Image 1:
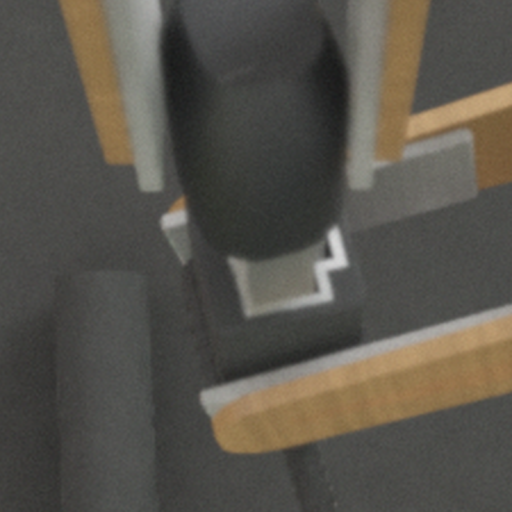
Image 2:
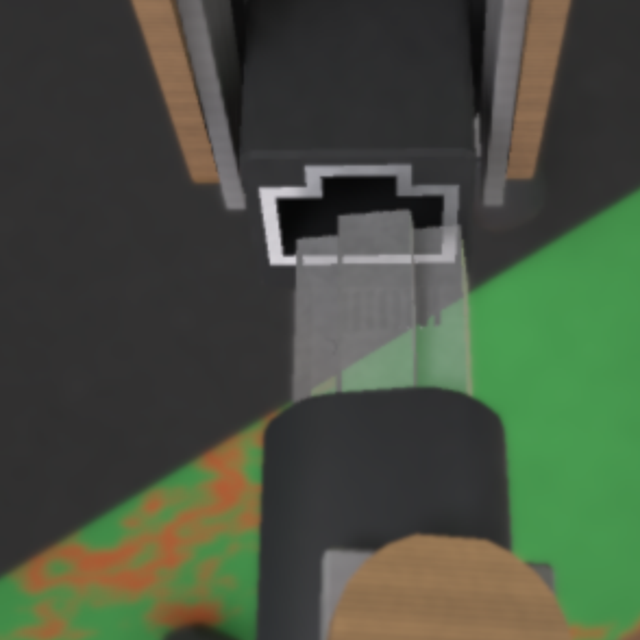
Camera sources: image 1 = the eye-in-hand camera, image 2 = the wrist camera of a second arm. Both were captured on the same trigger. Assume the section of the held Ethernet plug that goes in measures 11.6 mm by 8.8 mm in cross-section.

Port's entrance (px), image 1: (274, 247)
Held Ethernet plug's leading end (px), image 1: (262, 256)
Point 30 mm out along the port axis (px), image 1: (268, 77)
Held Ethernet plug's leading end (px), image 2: (384, 257)
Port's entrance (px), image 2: (361, 226)
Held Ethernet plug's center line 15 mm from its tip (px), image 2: (386, 437)
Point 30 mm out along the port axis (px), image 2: (361, 612)
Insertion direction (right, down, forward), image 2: [-0.02, -0.88, 0.48]
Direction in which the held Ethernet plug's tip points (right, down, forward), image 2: [-0.02, -0.88, 0.48]
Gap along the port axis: 2 mm
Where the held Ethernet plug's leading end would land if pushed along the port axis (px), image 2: (383, 238)
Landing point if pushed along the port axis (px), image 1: (263, 264)
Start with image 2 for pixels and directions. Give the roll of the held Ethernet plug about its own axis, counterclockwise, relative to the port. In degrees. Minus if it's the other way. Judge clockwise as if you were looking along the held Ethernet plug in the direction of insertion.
6
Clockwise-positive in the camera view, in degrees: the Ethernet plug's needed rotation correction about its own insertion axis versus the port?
6°
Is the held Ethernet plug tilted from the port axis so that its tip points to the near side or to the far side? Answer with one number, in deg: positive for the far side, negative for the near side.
0
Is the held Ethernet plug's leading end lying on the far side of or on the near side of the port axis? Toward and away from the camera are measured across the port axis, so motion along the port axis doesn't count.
Far side
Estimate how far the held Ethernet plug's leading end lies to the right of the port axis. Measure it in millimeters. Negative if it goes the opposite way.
2
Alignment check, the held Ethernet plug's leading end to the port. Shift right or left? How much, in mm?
Left, 2 mm
